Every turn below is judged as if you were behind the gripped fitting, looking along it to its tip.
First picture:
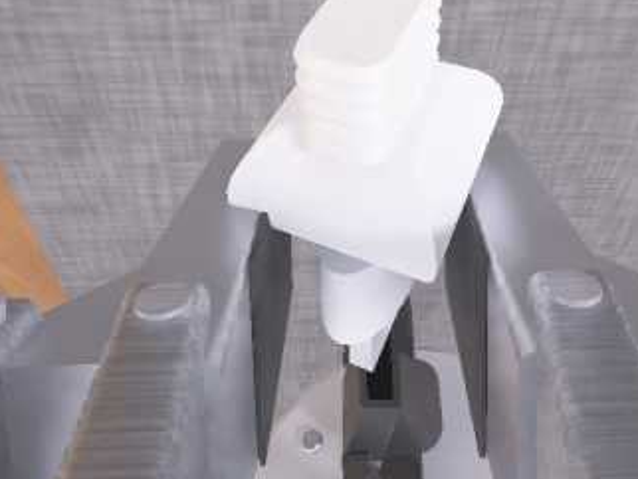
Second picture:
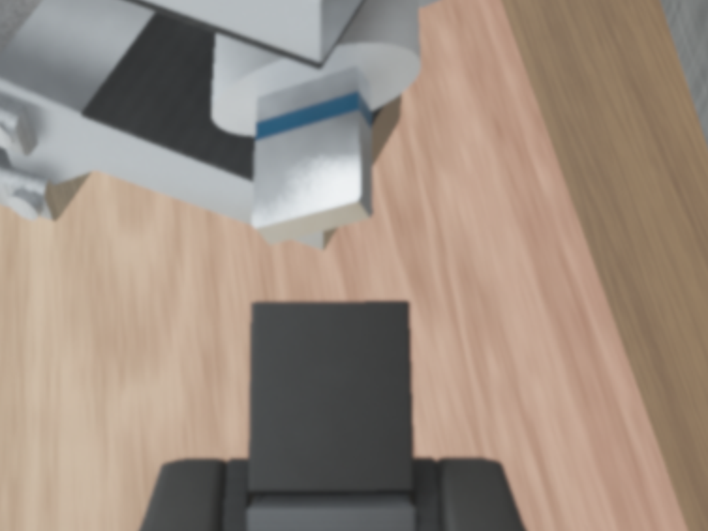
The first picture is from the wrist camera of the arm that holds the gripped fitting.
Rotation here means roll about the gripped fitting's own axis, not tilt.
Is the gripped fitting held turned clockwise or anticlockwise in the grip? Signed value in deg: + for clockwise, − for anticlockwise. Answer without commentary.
24
